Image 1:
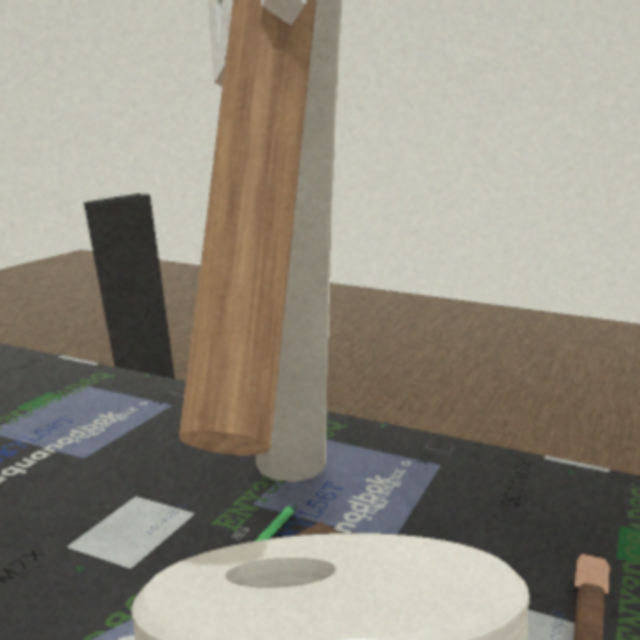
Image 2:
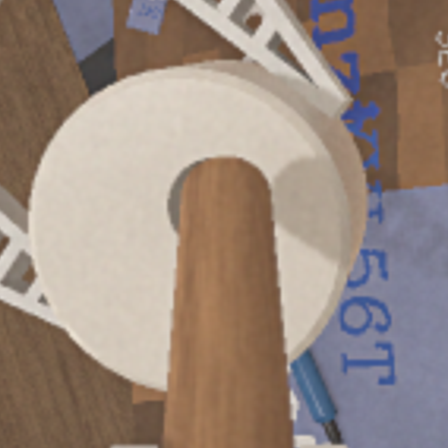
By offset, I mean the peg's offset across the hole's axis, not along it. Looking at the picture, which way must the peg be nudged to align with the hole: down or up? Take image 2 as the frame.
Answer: Down
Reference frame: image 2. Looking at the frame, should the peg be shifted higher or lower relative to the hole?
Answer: Lower
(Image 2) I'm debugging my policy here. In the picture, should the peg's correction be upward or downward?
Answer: Downward
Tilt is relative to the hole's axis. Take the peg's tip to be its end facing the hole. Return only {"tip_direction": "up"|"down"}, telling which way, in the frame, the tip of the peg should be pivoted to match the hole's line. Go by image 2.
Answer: {"tip_direction": "down"}
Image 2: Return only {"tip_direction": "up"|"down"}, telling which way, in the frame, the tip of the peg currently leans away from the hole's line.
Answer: {"tip_direction": "up"}
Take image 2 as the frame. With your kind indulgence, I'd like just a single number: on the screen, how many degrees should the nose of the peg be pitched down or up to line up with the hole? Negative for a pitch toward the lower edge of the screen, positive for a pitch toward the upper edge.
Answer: -17°
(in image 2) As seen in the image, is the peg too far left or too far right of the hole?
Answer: Too far right
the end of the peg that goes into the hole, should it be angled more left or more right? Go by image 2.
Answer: right
